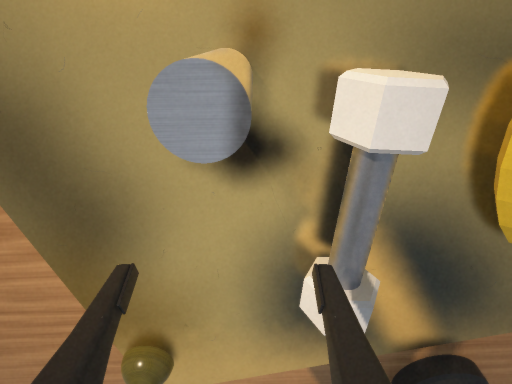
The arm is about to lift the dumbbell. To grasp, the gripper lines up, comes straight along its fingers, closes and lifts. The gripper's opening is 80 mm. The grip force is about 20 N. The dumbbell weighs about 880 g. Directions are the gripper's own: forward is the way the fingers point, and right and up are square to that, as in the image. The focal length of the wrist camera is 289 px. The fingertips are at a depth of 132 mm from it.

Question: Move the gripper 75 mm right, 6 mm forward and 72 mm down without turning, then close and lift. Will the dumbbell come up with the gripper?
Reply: No

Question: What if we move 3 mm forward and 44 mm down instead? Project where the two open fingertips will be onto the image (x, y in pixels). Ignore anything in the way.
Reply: [160, 306] and [301, 306]

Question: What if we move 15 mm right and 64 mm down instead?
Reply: [190, 326] and [322, 326]
